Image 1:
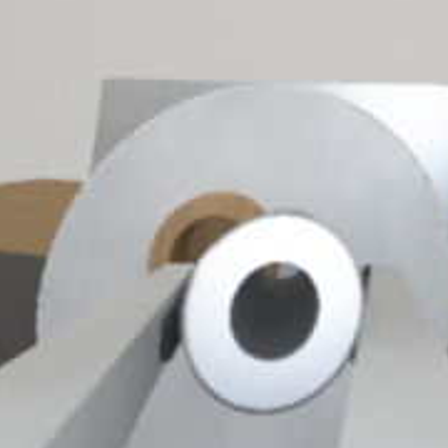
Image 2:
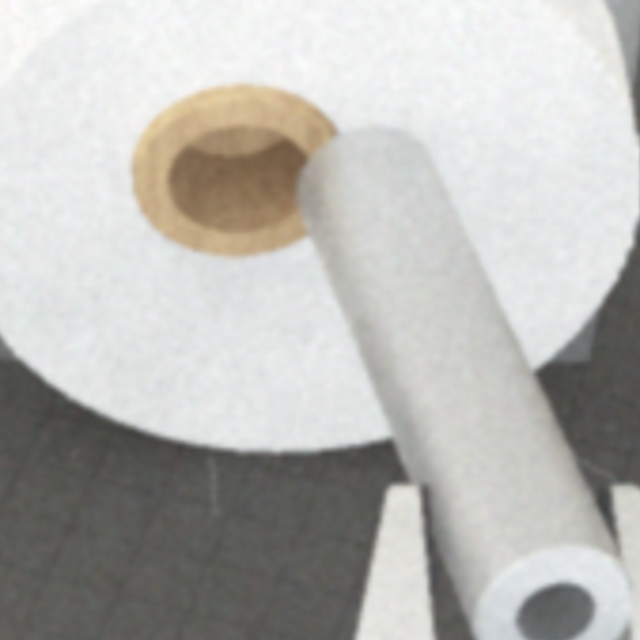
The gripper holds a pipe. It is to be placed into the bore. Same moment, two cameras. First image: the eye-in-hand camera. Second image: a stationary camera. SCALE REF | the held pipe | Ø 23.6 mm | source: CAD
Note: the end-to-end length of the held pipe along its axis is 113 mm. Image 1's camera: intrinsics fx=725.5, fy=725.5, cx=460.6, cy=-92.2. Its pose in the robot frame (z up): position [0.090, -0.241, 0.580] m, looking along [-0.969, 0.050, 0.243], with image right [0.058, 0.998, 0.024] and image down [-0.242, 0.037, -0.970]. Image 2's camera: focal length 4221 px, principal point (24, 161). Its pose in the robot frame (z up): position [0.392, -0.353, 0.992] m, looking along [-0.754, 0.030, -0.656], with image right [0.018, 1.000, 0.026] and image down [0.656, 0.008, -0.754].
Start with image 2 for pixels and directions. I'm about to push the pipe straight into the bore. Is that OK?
No. Tilt the pipe's tail end 9.8° left and 6.8° away from the camera, pivoting on its tip. Shift the pipe 21 mm left. Then push it straight in.

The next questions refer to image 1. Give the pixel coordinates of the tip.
(284, 253)

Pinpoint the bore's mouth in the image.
(212, 261)

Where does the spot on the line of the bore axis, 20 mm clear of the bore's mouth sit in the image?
(190, 280)

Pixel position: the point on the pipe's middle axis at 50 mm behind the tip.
(281, 269)

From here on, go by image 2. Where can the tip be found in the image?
(366, 186)

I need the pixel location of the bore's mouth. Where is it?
(239, 179)

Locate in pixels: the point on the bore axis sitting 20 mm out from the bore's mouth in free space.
(246, 260)

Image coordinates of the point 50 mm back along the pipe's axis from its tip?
(443, 361)

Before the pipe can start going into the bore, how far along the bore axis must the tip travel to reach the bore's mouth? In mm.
5 mm

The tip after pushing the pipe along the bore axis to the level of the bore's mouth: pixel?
(364, 165)

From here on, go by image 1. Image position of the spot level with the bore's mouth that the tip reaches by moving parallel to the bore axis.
(287, 249)

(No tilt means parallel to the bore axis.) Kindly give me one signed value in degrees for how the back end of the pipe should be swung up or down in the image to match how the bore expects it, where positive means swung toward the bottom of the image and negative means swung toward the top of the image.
+7.8°

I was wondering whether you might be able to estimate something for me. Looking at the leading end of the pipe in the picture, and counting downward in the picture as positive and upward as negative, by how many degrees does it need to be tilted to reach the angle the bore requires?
-7.8°
